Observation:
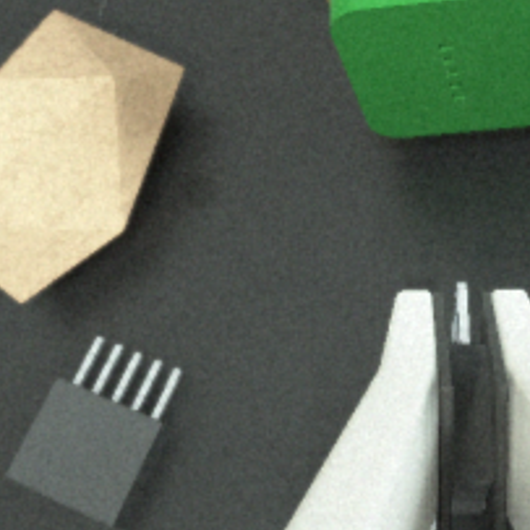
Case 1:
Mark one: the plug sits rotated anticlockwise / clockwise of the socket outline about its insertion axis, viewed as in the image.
clockwise
